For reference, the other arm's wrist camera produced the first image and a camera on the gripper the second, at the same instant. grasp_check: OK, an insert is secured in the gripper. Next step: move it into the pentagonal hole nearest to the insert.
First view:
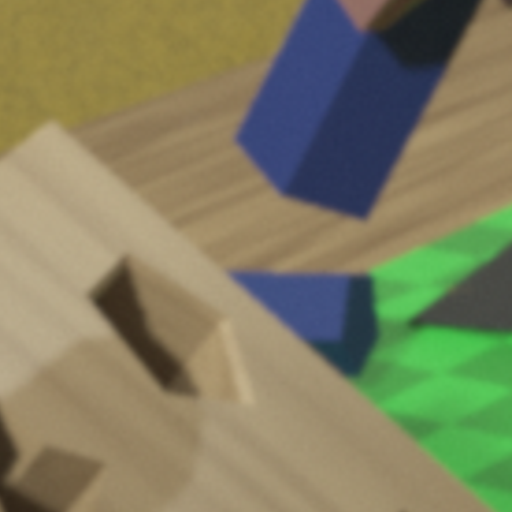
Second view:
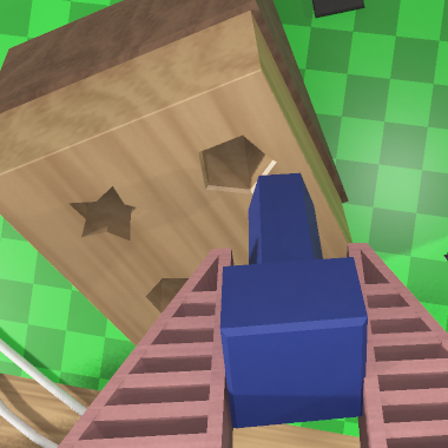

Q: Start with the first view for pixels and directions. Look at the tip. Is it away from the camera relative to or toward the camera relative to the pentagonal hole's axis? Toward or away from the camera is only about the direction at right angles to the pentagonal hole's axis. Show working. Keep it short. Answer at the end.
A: The first view: tip at (306, 173), pentagonal hole at (172, 331)
The second view: tip at (280, 198), pentagonal hole at (235, 167)
Let g be the gap along the axis, d the offset away from the first view's camera, and s the offset to the right in the first view
s ≈ 0.4 mm
In the first view it looks 21.3 mm out along the axis: 0.89 g + 0.46 d = 21.3
In the second view it looks 10.4 mm across the axis (right is positive): 0.93 d + 0.36 s = 10.4
Solving: g = 18.2 mm, d = 11.0 mm
=> away

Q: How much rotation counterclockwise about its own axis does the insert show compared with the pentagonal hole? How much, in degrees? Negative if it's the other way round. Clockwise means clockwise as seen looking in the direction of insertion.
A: -20

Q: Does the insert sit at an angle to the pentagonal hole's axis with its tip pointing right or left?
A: right
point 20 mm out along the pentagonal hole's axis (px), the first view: (286, 192)
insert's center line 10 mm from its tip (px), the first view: (348, 94)
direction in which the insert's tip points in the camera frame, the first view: [-0.45, 0.88, 0.18]
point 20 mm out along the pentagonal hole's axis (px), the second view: (240, 217)
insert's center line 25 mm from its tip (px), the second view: (286, 259)
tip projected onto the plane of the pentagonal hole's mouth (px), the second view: (273, 153)
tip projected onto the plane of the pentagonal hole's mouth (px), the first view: (206, 296)

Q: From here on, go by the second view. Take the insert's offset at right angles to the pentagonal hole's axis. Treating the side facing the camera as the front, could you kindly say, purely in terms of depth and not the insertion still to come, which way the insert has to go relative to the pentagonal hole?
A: Toward the back

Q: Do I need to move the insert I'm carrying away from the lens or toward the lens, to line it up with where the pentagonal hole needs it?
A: I need to move it away from the lens.
